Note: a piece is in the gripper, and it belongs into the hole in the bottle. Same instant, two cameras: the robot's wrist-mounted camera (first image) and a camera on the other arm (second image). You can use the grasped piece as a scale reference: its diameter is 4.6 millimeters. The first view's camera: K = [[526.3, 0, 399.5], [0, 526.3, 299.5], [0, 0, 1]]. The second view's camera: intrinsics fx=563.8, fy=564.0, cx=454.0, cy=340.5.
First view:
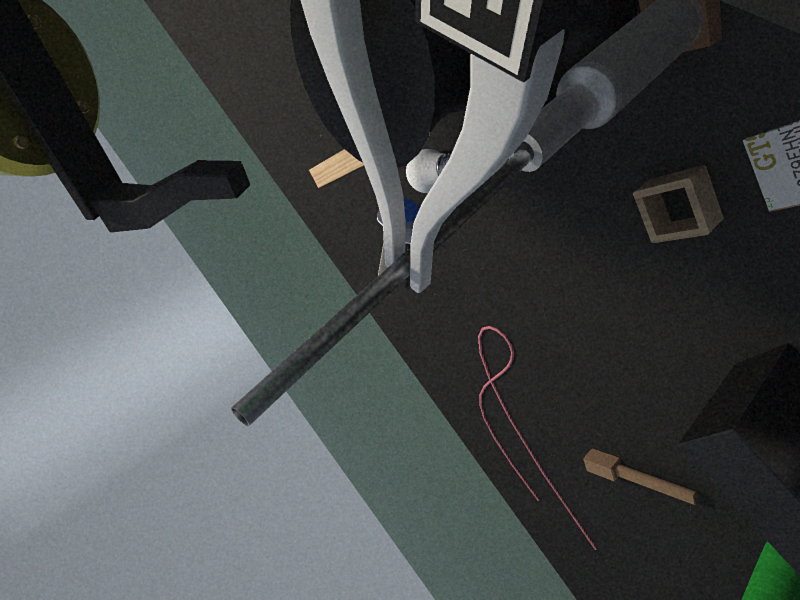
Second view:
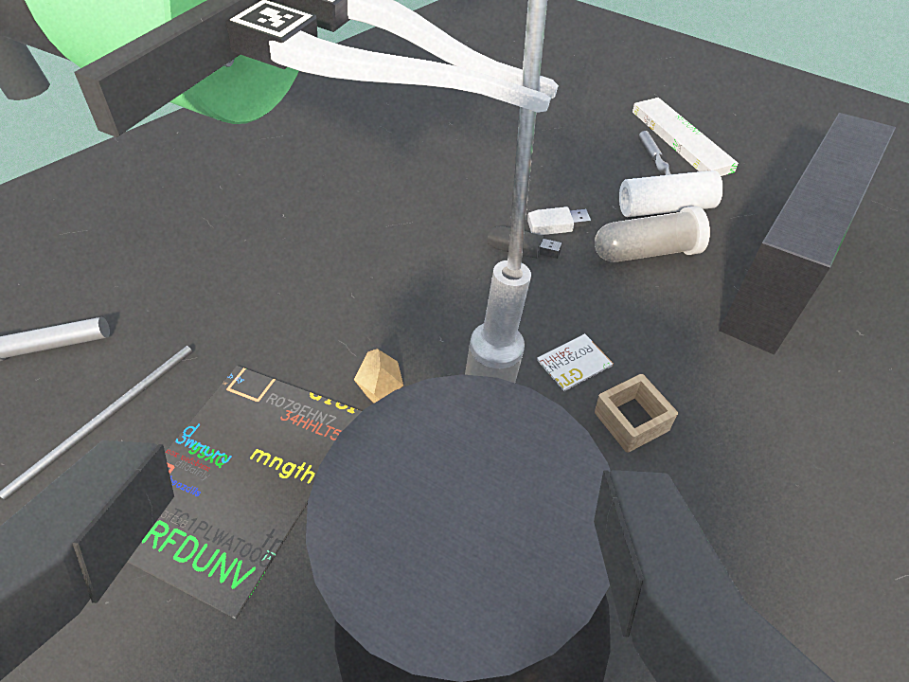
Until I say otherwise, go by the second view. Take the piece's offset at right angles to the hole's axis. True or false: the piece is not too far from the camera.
False

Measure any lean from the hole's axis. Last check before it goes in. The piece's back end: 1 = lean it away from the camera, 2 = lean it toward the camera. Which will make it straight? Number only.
2

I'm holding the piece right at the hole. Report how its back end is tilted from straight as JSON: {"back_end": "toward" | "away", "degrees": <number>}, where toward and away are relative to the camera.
{"back_end": "away", "degrees": 5}
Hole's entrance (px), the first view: (523, 152)
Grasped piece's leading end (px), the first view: (523, 157)
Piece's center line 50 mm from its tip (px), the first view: (424, 248)
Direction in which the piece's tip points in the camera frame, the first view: [0.60, -0.58, 0.55]
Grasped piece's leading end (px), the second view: (514, 266)
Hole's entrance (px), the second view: (512, 272)
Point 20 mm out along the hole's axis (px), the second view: (522, 224)
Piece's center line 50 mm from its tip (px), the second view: (527, 115)
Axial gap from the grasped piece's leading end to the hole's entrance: 1.8 mm
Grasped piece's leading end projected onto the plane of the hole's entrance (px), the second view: (513, 270)
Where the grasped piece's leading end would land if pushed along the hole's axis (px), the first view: (526, 154)
